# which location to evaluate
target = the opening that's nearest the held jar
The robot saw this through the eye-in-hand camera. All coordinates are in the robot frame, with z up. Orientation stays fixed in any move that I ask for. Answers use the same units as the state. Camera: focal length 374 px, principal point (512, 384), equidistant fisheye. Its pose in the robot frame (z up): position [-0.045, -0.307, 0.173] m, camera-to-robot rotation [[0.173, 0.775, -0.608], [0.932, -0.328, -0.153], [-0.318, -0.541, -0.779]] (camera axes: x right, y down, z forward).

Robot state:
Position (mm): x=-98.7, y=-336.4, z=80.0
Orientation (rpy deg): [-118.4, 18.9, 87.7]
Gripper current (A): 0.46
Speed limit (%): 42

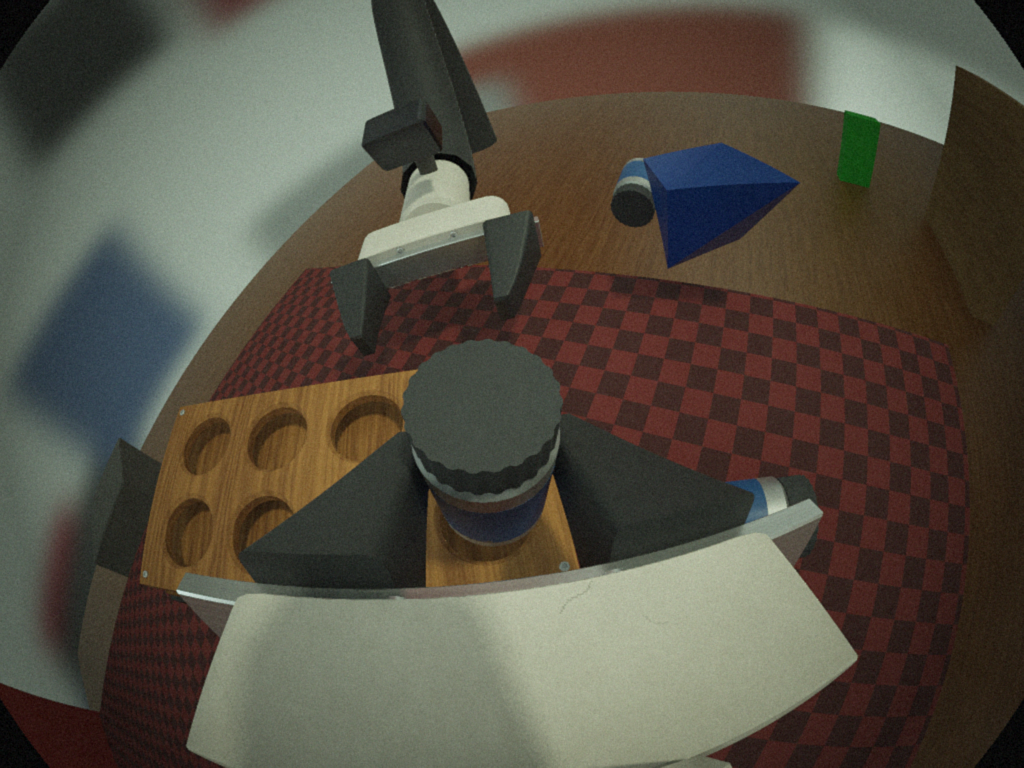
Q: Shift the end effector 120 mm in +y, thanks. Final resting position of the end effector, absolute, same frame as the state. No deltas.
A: x=-98.7, y=-216.4, z=80.0
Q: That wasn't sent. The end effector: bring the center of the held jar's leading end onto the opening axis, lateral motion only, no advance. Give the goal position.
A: x=-98.9, y=-340.1, z=81.3
